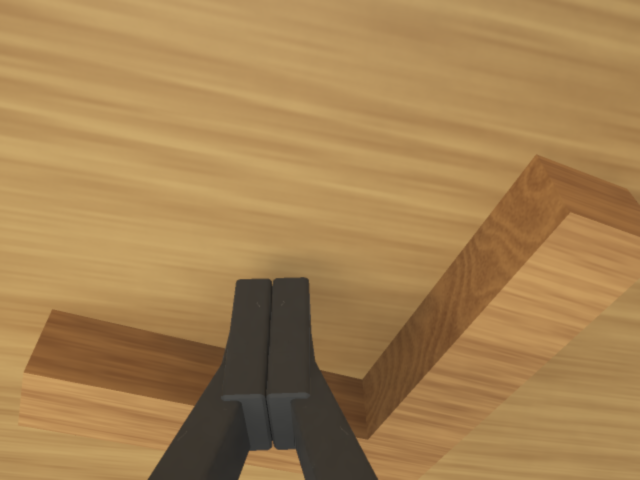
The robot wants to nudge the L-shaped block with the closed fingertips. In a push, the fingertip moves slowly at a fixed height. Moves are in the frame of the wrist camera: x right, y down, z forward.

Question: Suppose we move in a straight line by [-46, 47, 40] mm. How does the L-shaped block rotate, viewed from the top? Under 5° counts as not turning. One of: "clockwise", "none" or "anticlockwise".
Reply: anticlockwise

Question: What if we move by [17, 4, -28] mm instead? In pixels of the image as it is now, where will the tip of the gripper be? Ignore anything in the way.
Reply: [361, 351]

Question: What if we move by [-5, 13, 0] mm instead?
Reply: [254, 366]
